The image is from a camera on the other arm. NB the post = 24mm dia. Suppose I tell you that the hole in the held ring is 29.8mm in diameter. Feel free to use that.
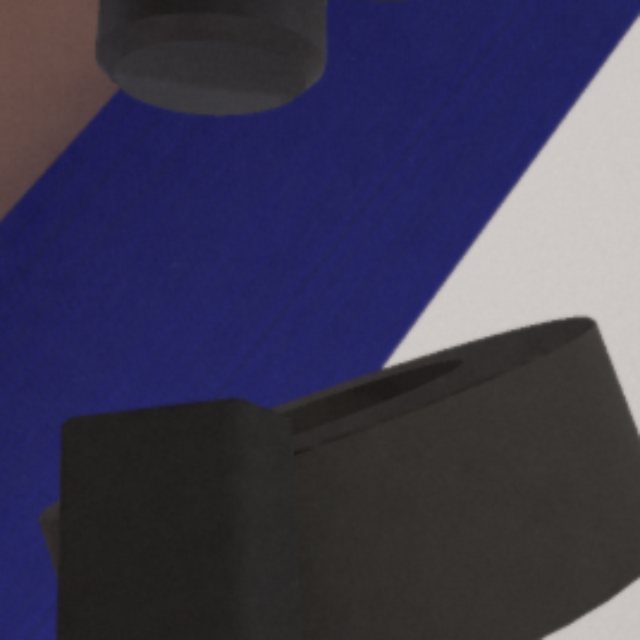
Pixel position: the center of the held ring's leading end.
(315,412)

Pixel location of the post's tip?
(209,80)

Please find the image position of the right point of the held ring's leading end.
(585,315)

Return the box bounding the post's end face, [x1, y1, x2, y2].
[113, 40, 305, 115]

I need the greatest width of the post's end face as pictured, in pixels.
192 px

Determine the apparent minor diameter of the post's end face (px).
74 px

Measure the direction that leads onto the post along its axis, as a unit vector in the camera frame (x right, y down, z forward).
[0.03, -0.94, 0.35]

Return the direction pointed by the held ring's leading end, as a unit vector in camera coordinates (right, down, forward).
[-0.33, -0.93, 0.13]

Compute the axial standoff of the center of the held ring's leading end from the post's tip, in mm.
33.6 mm

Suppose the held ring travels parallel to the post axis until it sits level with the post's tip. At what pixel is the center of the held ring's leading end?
(321,86)

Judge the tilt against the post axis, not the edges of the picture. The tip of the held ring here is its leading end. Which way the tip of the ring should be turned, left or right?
It should be turned to the right.

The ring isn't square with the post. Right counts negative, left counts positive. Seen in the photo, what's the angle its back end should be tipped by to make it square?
21°

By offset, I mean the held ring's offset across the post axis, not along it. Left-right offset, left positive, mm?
-11.6 mm

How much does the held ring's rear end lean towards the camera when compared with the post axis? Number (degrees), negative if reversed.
-13
